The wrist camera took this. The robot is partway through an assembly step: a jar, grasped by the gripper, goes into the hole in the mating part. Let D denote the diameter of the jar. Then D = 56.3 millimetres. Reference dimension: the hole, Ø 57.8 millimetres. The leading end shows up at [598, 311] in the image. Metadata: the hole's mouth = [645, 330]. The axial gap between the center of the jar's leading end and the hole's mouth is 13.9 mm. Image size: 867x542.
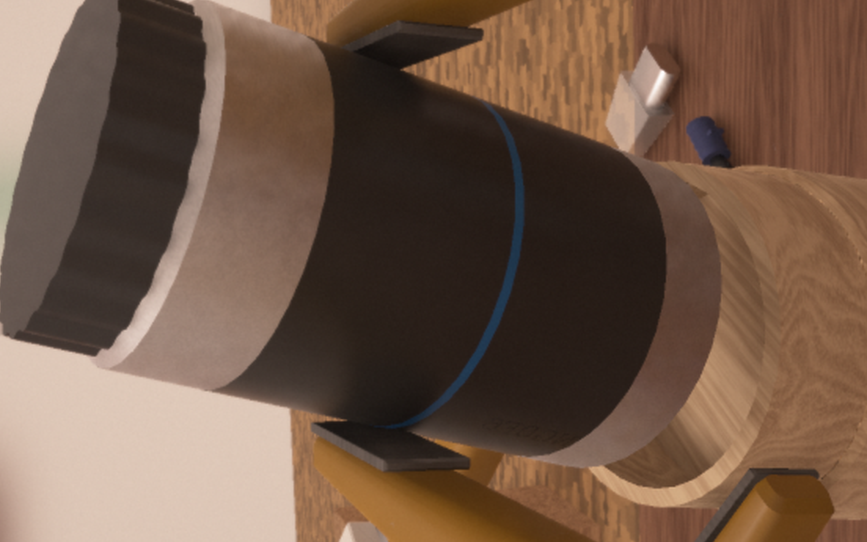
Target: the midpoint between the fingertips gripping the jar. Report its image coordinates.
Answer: [353, 244]

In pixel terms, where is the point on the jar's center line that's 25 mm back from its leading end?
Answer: [486, 279]

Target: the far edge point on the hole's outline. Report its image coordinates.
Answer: [555, 322]

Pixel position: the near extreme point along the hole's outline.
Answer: [764, 341]

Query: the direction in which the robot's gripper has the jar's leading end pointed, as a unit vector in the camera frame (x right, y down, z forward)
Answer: [0.90, 0.25, 0.36]

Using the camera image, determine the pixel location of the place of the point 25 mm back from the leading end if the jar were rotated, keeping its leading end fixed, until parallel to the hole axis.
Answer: [474, 300]

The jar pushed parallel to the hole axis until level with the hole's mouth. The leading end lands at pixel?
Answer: [663, 316]

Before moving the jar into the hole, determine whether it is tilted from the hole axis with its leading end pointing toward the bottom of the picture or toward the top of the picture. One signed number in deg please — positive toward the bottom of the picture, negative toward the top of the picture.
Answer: +9

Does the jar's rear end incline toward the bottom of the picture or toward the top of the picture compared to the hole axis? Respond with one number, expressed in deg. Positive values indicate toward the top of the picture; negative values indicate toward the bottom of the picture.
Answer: +9

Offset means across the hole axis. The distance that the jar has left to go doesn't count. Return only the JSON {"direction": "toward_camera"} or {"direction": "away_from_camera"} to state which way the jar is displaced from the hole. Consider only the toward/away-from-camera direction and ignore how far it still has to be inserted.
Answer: {"direction": "toward_camera"}

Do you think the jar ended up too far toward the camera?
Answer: Yes

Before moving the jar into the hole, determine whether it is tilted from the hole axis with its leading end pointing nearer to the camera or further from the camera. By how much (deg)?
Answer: Further, 6°

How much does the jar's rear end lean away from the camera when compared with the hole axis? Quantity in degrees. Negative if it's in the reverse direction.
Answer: -6
